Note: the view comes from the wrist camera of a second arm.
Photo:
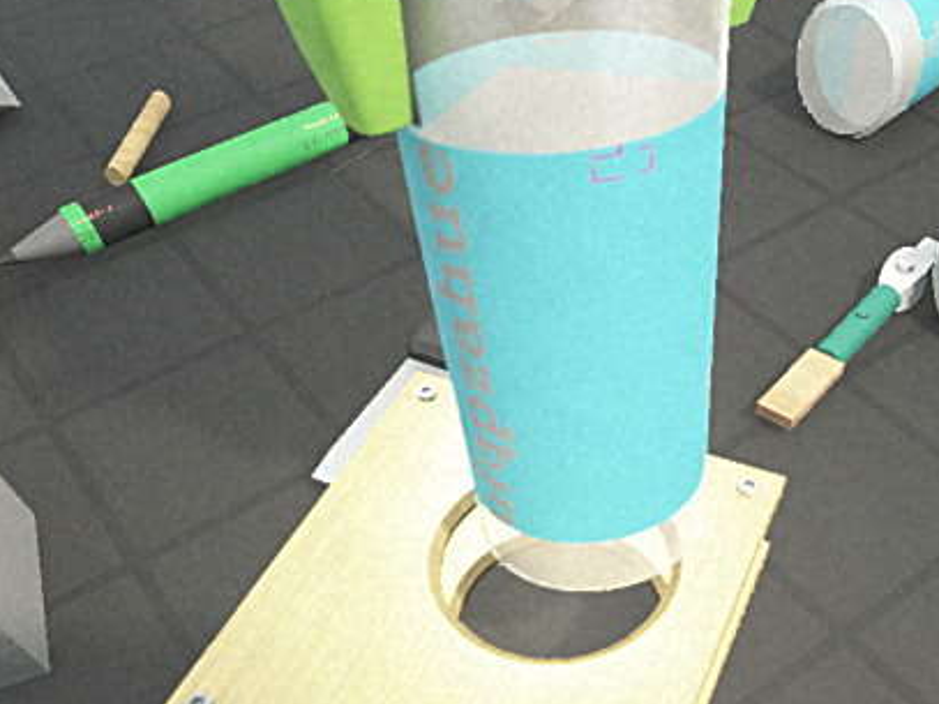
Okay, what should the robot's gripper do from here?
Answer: Swing the grasped container's rear end 8° towards the camera, pivoting on its leading end. Move the grasped container 6.7 mm left and 5.0 mm towards the camera. Then slide it straight in.

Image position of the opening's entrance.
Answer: (554, 555)

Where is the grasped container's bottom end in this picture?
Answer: (592, 520)

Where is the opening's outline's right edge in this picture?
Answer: (670, 548)

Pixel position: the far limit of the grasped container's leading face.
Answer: (588, 459)

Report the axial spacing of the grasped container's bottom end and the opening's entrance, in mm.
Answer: 2.6 mm

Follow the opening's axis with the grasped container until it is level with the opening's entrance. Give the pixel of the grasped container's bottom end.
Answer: (593, 529)

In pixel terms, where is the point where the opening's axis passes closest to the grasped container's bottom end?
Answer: (554, 545)
